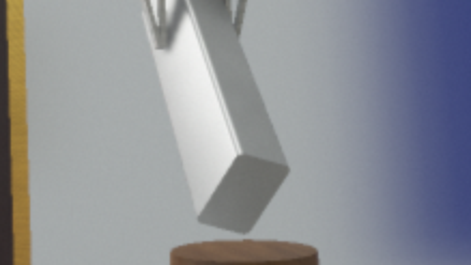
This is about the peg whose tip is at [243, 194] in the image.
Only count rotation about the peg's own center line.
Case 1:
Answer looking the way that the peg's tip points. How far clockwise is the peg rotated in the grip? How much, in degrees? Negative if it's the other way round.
-18

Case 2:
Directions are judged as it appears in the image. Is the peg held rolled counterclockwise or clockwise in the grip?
Clockwise

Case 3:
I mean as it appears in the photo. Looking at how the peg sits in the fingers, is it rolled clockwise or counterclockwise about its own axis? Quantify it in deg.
Clockwise, 18°
